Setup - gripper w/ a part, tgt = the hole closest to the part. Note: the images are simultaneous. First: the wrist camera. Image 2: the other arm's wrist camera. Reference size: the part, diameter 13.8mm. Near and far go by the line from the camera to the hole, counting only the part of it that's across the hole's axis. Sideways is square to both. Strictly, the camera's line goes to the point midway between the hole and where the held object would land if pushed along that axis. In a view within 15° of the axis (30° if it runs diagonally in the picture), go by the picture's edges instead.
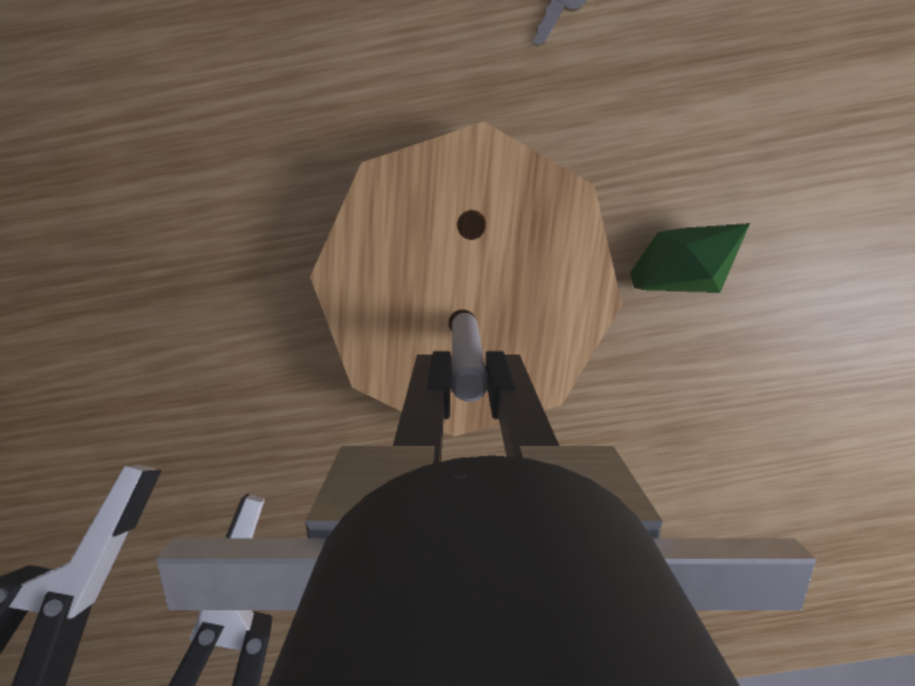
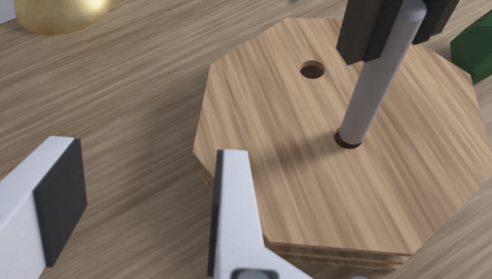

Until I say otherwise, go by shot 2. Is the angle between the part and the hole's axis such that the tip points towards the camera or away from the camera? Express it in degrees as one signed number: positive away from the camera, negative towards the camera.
+4
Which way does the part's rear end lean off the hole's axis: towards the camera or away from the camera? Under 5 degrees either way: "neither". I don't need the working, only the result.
neither
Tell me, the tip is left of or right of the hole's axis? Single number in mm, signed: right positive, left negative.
+1.2
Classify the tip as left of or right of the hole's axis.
right
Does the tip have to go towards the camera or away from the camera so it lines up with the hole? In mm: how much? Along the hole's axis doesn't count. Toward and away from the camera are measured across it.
towards, 0.7 mm
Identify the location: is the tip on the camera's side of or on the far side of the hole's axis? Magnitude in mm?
far side, 0.7 mm
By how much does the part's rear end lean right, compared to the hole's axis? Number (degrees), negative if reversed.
+3
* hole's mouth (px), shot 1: [462, 323]
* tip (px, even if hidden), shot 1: [464, 324]
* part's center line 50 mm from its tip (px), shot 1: [466, 351]
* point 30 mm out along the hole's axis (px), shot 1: [463, 333]
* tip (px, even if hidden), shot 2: [351, 134]
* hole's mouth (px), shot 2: [348, 137]
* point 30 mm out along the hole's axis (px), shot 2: [358, 103]
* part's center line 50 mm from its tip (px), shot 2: [375, 79]
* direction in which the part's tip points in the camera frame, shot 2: [0.04, 0.48, 0.88]
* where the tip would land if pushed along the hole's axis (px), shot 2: [350, 136]
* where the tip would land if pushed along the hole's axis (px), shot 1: [464, 323]
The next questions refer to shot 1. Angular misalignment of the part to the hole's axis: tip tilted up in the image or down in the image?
up
